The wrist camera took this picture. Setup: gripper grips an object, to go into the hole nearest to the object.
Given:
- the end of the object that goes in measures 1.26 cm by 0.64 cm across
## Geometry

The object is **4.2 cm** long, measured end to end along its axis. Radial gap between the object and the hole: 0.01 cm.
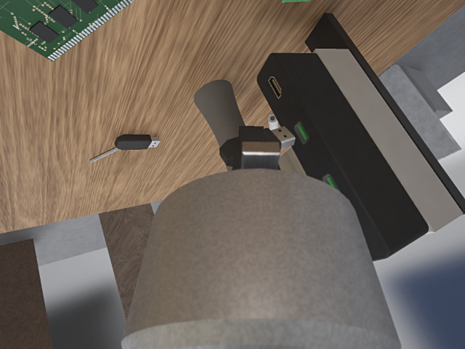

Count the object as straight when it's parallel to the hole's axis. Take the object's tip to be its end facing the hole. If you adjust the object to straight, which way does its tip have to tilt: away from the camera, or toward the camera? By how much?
Away from the camera, 11 degrees
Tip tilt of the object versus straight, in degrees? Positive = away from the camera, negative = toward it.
-11°
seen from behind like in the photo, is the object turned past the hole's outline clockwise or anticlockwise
anticlockwise
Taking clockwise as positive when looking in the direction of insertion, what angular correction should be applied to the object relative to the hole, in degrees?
22°
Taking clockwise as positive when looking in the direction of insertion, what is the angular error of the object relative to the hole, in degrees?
-22°
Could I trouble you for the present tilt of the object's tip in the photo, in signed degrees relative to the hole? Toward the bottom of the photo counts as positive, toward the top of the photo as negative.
-6°
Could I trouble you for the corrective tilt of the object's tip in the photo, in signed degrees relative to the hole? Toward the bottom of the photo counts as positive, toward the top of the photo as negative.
+6°
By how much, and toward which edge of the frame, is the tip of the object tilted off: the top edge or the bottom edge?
6° toward the top edge
